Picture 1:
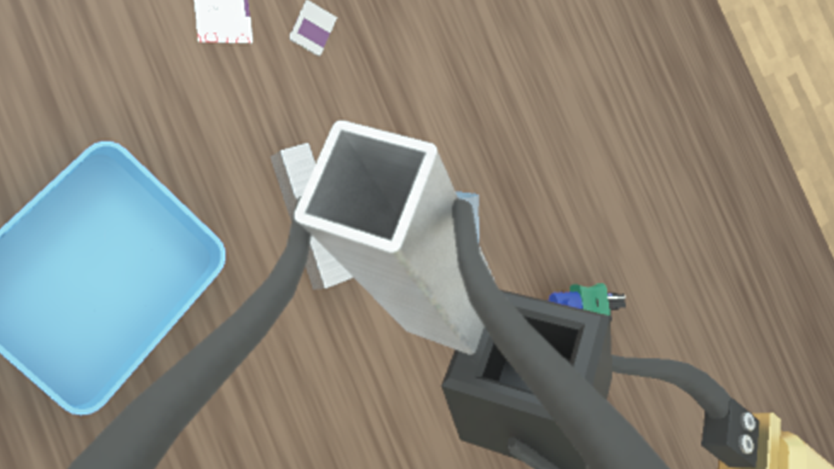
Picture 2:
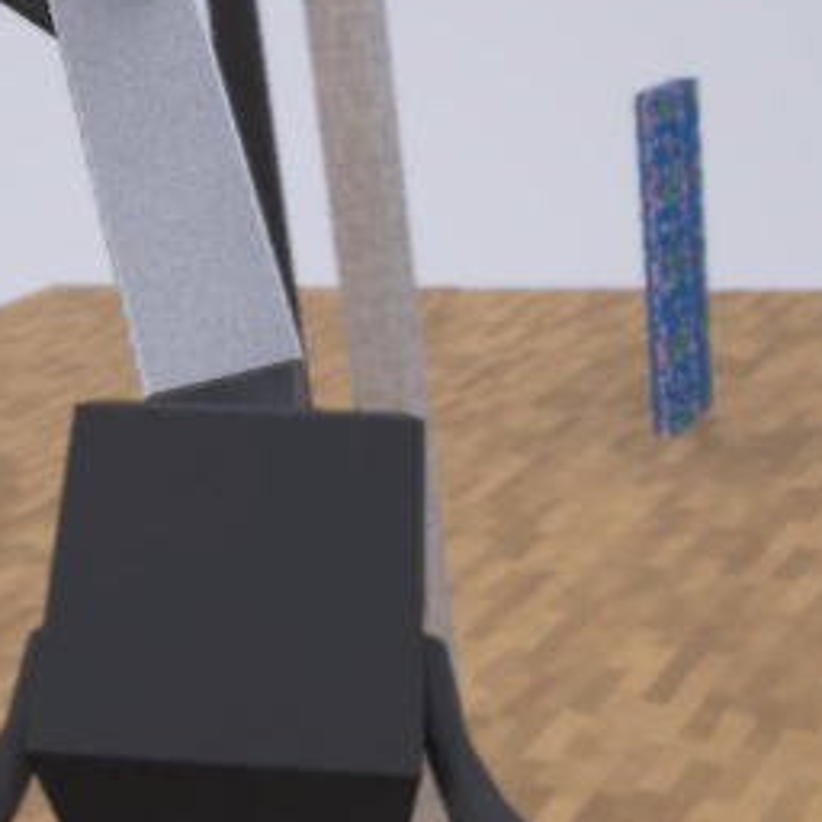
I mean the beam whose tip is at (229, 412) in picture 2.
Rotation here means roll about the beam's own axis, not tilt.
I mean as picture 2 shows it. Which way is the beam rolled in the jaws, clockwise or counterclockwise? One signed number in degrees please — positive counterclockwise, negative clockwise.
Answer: 20
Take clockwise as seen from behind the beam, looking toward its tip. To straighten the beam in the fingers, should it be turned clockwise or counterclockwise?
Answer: Counterclockwise
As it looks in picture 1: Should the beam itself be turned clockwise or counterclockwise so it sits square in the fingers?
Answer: Counterclockwise
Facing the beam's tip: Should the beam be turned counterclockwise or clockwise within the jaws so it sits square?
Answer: Clockwise
